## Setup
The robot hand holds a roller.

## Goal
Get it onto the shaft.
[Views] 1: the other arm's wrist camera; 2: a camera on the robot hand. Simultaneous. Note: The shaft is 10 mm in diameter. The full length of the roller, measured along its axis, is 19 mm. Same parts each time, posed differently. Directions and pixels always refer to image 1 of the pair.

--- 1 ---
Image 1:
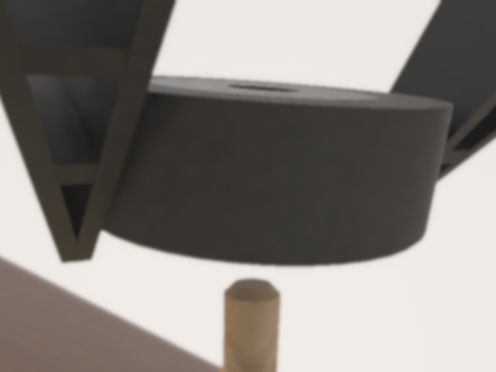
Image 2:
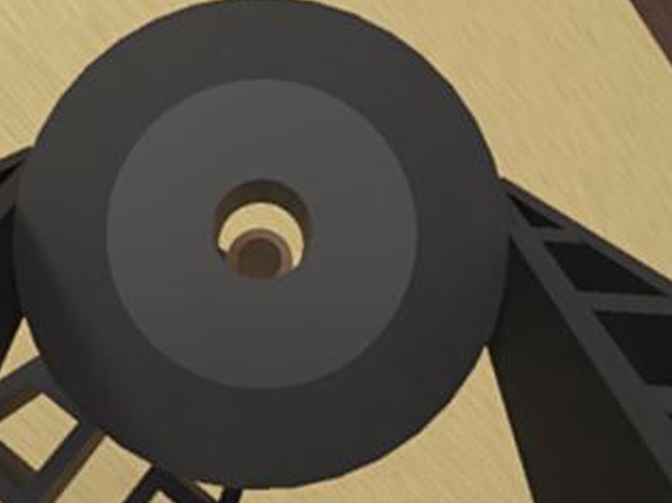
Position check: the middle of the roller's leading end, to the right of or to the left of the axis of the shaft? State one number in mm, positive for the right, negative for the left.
0
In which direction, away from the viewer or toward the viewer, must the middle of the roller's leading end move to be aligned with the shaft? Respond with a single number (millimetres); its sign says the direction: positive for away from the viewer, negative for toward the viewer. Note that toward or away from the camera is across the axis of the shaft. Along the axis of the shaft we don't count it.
0
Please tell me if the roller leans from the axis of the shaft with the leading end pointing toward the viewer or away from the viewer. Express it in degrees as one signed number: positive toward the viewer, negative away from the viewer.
-3
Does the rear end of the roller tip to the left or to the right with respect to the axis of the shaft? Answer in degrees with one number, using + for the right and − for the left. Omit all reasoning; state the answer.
2

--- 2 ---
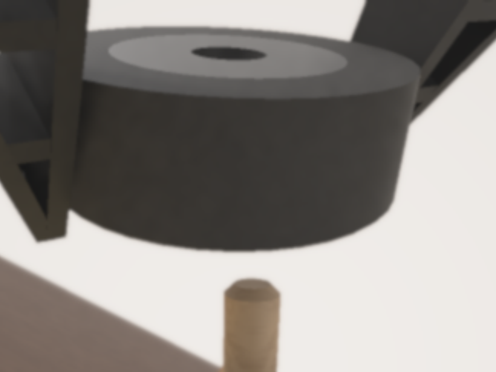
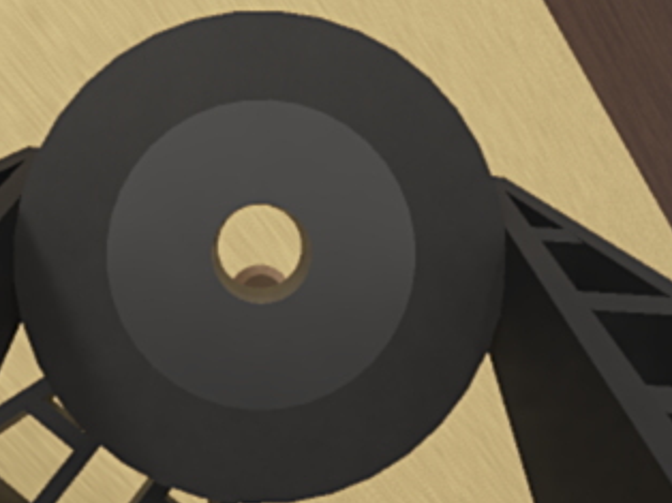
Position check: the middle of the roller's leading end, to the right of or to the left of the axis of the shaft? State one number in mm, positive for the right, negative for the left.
-5
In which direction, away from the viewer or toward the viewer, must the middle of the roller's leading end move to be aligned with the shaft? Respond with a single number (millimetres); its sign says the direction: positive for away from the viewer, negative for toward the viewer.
-3
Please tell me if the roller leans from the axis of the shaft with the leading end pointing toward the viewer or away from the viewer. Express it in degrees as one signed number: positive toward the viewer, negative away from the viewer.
-12
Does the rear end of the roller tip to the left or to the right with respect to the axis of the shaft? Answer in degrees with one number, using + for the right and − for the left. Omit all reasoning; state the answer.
1

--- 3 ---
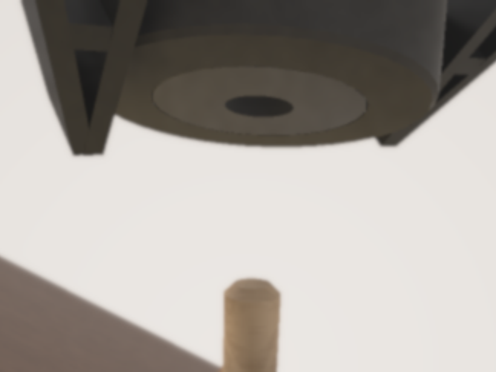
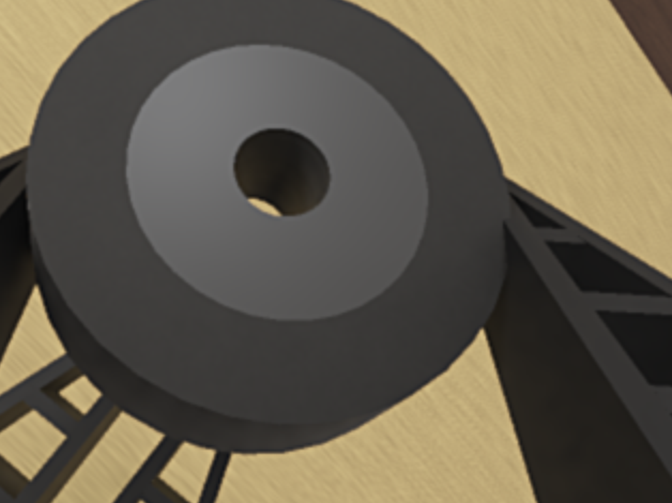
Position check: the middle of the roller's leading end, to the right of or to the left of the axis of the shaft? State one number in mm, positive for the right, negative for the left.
0
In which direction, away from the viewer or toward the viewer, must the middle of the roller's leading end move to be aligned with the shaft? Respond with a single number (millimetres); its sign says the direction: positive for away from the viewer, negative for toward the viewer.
-5
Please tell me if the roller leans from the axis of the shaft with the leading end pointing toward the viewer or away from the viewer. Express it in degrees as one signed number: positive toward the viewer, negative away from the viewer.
17
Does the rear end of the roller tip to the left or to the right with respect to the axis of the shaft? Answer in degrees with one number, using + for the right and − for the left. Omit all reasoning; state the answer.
1

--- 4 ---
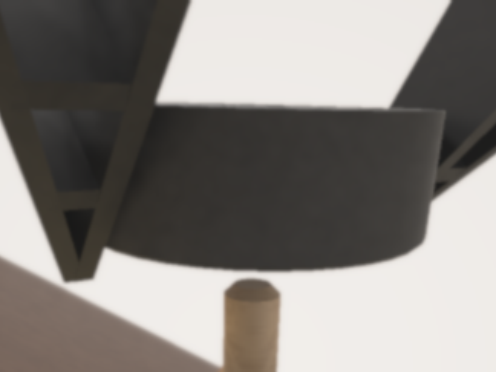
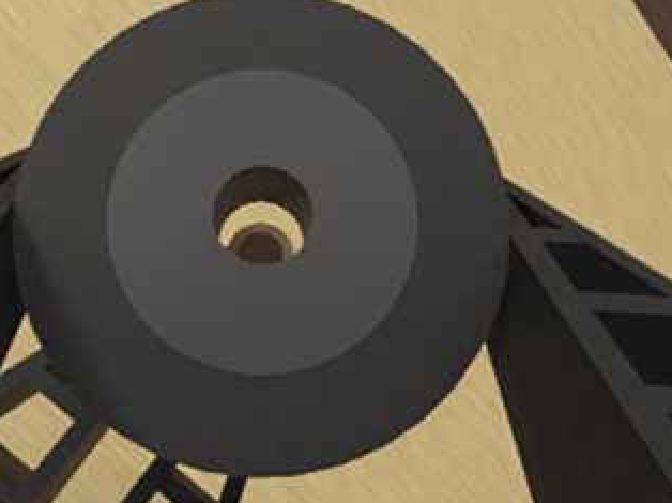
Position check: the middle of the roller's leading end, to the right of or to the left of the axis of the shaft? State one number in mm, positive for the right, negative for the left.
0
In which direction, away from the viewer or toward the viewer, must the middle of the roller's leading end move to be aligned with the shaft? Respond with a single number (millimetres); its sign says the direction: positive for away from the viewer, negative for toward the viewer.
0
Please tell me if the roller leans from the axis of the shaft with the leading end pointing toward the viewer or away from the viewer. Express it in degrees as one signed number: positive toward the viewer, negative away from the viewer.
0
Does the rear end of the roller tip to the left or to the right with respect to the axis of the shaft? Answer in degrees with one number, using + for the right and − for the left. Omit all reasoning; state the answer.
0

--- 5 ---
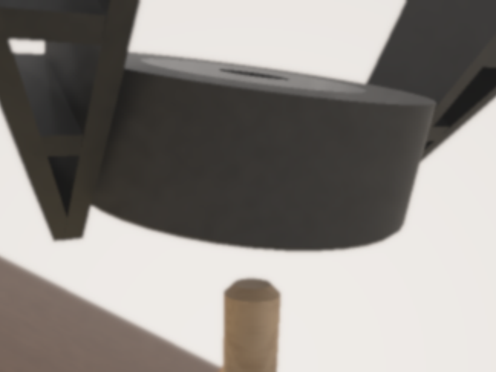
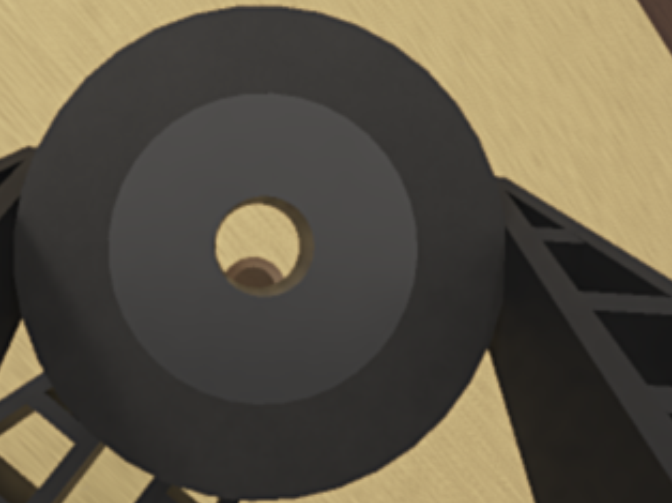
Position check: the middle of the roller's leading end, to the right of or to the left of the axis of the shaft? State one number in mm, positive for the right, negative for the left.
-2
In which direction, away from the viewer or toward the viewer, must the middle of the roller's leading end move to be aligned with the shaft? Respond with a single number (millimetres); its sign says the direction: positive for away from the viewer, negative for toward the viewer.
-4
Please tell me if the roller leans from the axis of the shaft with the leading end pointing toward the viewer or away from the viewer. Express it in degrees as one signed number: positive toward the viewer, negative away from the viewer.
-5
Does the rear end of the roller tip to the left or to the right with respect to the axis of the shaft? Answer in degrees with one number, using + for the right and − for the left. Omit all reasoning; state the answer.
6

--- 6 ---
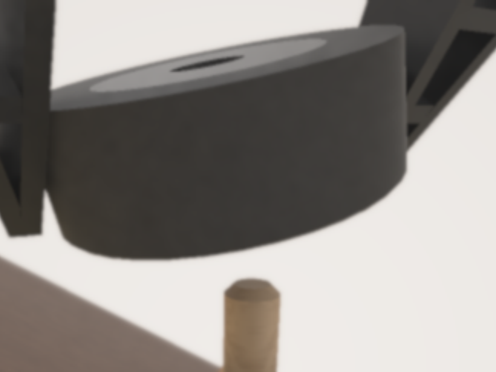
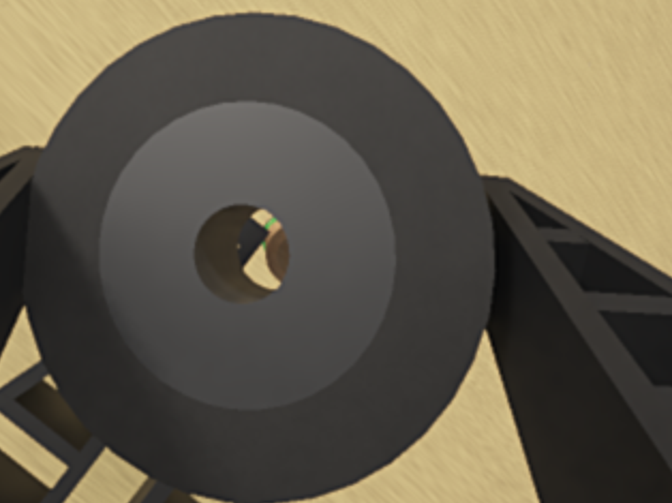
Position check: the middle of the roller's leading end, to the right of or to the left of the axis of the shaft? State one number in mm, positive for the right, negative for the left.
-4
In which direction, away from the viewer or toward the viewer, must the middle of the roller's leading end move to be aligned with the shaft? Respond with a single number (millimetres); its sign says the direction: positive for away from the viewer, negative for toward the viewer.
1
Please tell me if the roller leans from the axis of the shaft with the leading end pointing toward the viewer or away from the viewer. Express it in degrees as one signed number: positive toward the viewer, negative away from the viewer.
-8
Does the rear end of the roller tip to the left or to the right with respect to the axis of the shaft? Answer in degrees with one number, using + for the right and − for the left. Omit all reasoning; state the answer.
-11
